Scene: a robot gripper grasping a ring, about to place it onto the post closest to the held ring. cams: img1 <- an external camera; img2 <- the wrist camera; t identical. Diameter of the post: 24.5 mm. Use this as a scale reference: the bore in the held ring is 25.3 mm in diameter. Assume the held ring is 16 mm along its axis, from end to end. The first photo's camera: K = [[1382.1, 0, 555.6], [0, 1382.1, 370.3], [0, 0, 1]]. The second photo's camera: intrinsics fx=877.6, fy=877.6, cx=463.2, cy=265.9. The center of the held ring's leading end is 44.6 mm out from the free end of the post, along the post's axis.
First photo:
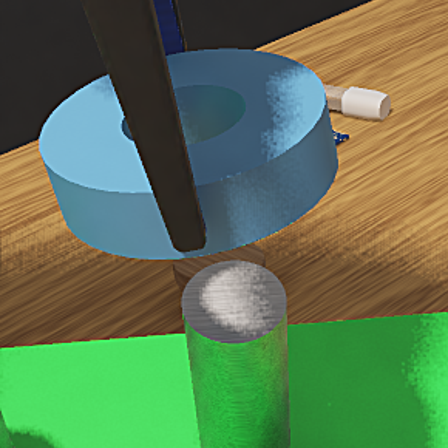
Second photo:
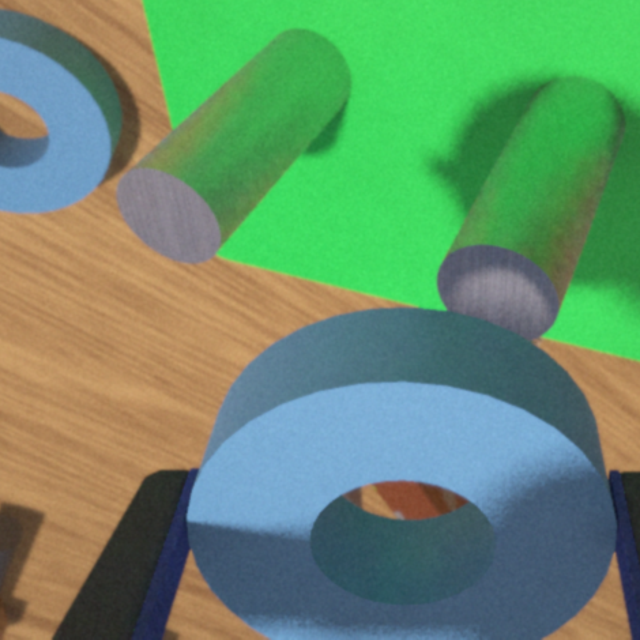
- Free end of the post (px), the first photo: (234, 301)
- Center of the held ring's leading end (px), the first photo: (201, 180)
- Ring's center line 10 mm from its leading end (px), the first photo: (190, 139)
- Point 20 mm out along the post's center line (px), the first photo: (230, 249)
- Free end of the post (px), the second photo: (496, 295)
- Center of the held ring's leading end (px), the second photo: (408, 462)
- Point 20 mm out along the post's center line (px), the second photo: (463, 369)
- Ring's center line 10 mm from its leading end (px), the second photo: (405, 513)
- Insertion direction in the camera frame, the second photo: [0.32, -0.62, 0.72]
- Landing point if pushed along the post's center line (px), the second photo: (494, 276)
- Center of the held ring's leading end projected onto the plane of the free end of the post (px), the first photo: (214, 304)
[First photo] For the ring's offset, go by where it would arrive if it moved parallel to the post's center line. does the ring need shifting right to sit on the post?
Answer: yes
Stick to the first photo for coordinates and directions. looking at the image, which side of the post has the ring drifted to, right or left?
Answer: left
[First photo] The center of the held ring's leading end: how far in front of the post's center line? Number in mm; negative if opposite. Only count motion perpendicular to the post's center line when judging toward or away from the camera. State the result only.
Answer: +0.5
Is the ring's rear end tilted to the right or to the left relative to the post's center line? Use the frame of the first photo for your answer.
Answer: Left
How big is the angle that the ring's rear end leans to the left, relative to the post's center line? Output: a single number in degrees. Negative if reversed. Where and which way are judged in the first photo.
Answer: +8
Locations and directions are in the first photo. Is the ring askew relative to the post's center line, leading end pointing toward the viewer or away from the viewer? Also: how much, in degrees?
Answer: 19° toward
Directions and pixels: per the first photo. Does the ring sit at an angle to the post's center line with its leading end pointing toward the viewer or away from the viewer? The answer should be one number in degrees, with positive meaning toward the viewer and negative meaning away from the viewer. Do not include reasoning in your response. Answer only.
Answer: +19
